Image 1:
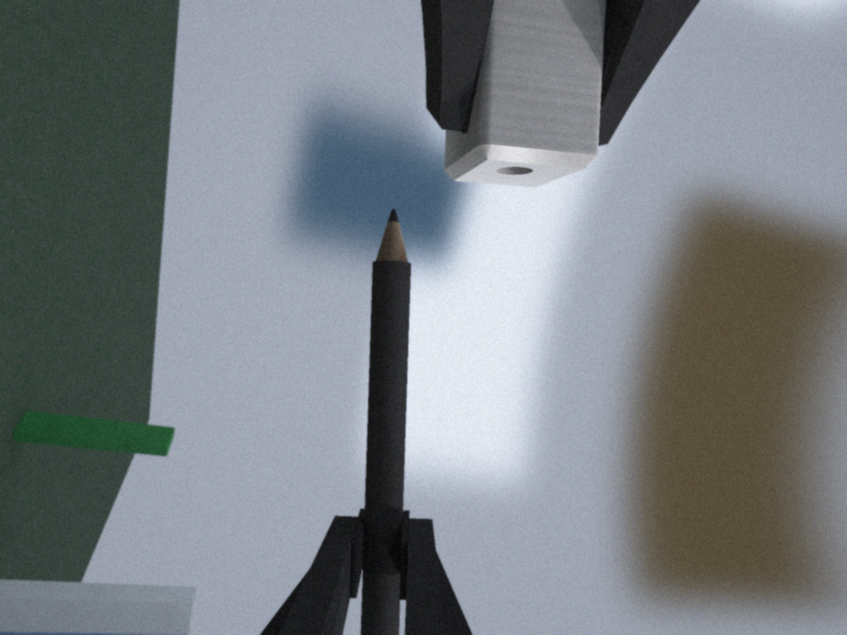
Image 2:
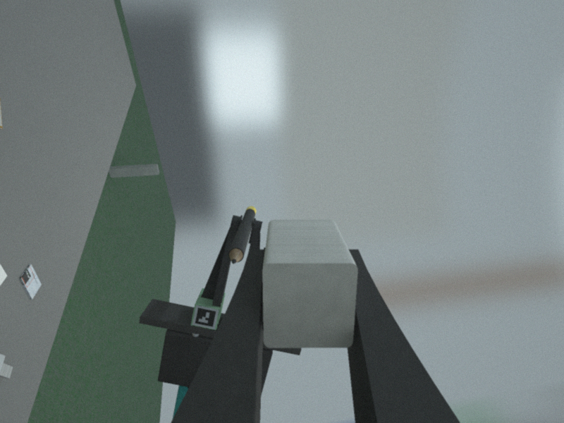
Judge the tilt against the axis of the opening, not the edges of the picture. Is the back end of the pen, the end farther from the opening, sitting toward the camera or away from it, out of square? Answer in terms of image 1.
Toward the camera

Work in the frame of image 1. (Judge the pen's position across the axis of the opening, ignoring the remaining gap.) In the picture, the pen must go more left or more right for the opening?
More right

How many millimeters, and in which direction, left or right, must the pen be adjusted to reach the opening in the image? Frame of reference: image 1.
24.7 mm, right

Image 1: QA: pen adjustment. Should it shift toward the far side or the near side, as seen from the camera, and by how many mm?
Far side, 15.0 mm

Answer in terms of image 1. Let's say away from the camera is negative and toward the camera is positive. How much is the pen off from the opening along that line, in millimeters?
+15.0 mm
